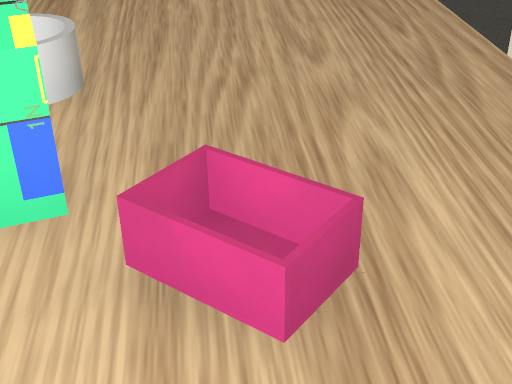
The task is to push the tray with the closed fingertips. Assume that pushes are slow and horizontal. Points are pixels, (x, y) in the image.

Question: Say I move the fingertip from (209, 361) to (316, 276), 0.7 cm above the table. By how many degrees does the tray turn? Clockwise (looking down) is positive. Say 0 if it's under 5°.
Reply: -45
